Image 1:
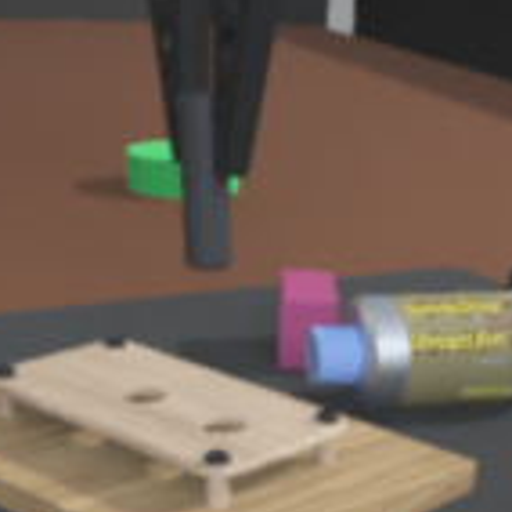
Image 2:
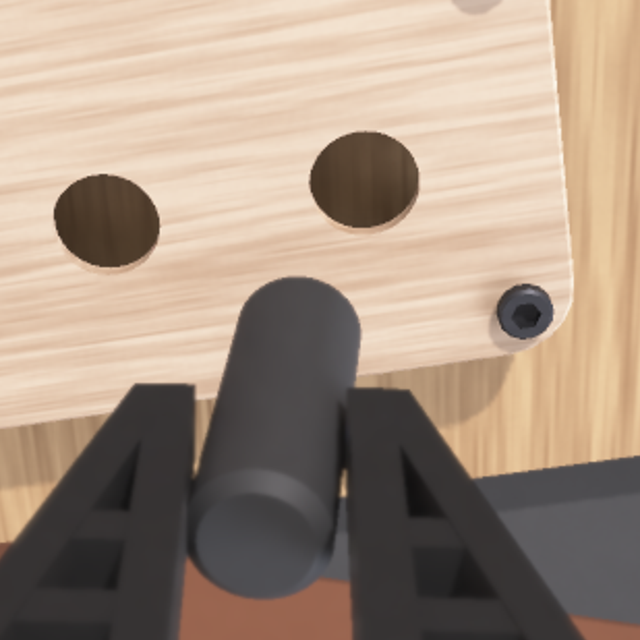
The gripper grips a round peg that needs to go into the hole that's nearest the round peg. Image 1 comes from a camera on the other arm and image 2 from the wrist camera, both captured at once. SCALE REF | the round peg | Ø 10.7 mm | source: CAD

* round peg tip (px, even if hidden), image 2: (300, 327)

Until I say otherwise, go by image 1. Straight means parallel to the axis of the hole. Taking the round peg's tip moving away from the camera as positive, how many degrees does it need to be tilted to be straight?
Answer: 5°

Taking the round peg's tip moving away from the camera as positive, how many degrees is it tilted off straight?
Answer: -5°
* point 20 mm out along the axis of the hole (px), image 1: (223, 338)
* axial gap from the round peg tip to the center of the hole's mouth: 34.1 mm
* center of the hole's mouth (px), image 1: (223, 424)

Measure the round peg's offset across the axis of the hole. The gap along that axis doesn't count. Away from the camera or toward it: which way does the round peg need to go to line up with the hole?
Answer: toward

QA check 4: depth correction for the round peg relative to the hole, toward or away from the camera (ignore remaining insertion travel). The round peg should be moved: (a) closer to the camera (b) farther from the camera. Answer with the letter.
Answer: a
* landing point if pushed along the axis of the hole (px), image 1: (208, 415)
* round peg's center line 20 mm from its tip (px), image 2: (277, 440)

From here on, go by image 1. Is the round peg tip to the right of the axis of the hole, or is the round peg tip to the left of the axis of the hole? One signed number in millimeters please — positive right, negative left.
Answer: -3.5

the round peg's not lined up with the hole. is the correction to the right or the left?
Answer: to the right

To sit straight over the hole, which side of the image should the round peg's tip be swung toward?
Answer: Left

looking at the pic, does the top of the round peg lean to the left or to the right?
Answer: left
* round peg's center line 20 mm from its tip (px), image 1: (205, 169)
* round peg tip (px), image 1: (208, 267)
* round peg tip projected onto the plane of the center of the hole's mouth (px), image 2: (298, 179)
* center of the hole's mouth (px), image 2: (364, 184)
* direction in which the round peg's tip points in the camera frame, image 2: [0.13, -0.50, 0.86]
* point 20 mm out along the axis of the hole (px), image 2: (371, 264)
